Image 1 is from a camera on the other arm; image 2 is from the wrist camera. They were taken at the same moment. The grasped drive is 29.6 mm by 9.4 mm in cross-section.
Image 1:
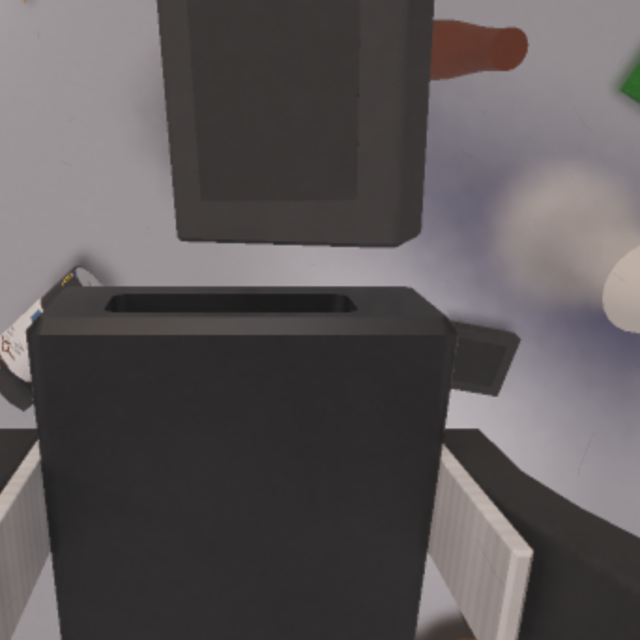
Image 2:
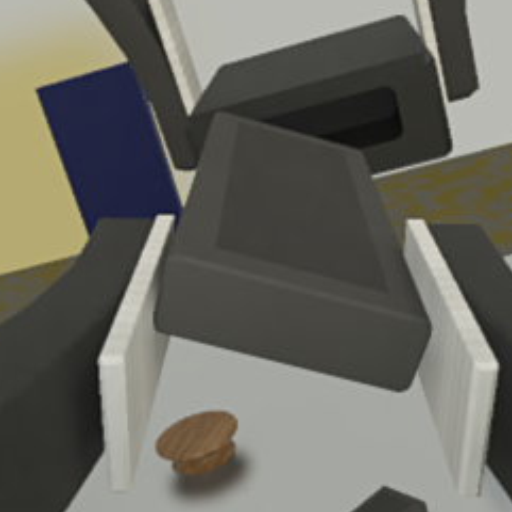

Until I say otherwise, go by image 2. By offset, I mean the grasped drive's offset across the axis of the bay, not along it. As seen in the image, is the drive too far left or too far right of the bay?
Too far left
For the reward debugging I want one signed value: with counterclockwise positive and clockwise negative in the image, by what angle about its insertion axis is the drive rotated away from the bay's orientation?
-32°
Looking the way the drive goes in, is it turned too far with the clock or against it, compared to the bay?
With it
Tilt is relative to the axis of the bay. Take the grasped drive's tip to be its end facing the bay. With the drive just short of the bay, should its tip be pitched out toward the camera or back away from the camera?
Out toward the camera
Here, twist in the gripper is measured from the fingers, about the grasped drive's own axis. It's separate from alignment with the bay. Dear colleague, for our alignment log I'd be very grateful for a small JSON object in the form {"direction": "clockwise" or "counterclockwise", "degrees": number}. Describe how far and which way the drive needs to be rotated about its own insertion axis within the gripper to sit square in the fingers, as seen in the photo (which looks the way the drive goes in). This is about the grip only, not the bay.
{"direction": "counterclockwise", "degrees": 15}
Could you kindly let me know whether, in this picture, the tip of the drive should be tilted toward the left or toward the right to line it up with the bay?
The tip should be tilted toward the right.
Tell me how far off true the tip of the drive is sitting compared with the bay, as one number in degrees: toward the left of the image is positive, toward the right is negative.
3°
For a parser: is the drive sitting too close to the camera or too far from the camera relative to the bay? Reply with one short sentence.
It is too far from the camera.
